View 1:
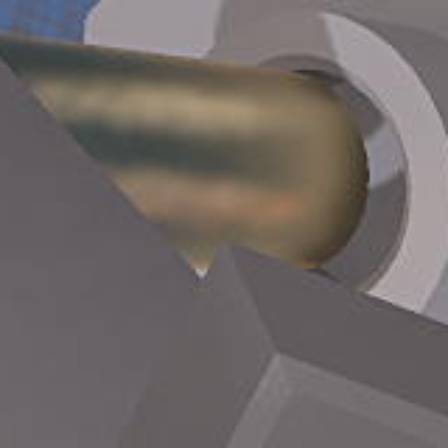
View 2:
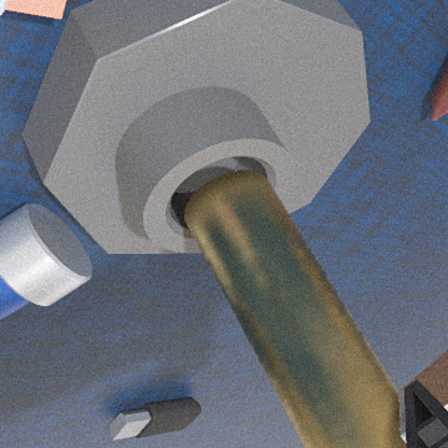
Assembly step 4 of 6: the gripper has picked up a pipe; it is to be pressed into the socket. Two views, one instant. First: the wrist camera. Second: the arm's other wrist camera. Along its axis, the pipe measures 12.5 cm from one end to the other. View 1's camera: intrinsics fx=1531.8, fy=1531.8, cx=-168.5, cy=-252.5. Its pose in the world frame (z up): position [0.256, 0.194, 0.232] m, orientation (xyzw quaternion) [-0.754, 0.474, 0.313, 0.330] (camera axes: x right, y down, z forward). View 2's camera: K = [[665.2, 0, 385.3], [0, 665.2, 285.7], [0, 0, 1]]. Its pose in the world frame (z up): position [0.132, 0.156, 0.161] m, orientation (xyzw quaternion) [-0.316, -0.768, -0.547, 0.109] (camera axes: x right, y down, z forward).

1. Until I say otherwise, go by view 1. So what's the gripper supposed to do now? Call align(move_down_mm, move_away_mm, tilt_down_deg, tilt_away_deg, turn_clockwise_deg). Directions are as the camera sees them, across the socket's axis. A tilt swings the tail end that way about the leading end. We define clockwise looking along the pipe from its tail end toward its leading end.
align(1.4, -2.4, 0, 1, 0)
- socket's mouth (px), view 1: (298, 180)
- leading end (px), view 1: (282, 169)
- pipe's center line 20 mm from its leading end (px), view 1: (192, 162)
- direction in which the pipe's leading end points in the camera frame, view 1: [0.78, 0.21, 0.59]
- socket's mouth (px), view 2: (223, 199)
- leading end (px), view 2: (228, 203)
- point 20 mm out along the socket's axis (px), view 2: (252, 250)
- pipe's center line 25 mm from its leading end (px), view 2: (265, 266)
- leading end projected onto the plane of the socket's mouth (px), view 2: (228, 202)
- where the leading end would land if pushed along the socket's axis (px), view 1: (283, 169)
